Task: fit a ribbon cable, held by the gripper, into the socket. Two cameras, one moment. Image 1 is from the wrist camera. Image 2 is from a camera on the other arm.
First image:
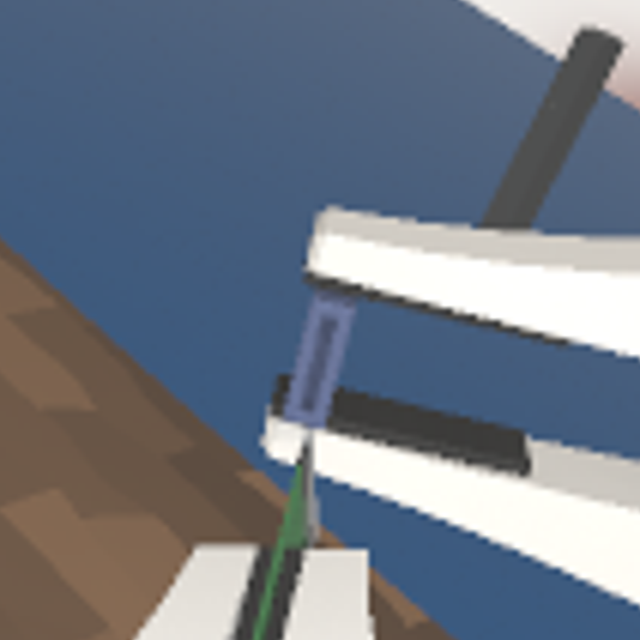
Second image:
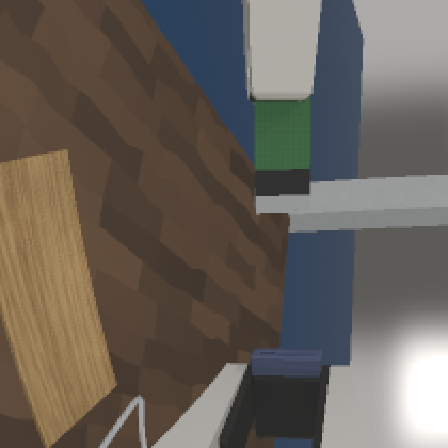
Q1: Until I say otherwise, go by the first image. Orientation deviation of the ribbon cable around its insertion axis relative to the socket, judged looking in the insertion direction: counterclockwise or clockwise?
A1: counterclockwise

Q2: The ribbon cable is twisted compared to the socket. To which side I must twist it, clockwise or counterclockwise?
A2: Clockwise

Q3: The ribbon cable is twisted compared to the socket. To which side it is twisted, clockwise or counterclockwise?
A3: Counterclockwise

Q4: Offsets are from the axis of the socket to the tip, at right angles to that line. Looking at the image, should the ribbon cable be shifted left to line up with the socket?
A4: Yes

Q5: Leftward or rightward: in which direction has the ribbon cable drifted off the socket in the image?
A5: Rightward
